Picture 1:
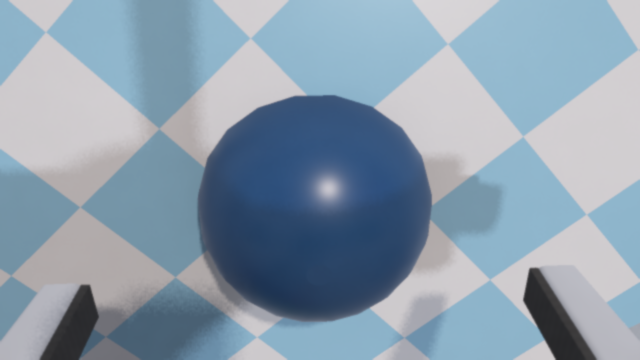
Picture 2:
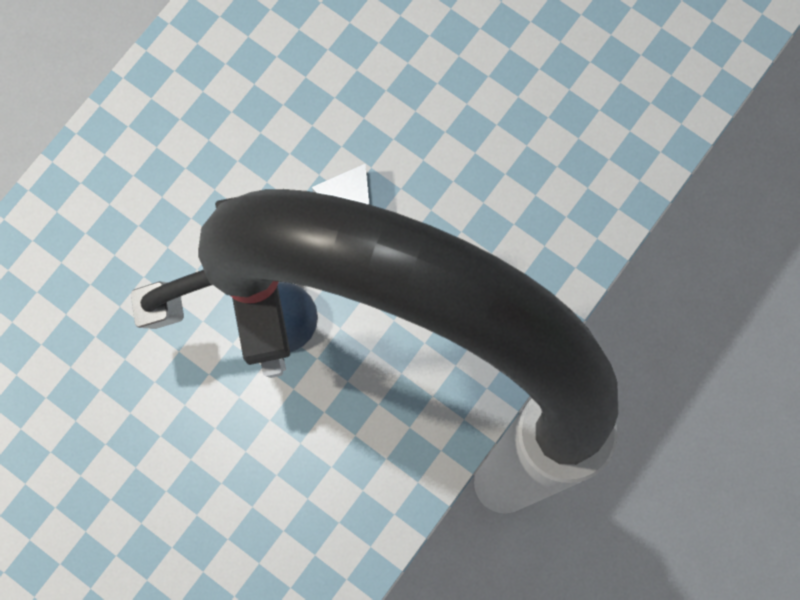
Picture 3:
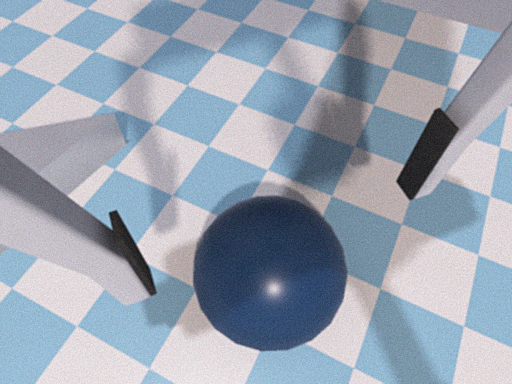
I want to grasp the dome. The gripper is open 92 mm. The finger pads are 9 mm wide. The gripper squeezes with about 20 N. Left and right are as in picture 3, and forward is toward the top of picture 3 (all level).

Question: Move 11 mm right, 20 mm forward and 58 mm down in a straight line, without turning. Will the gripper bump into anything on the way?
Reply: Yes
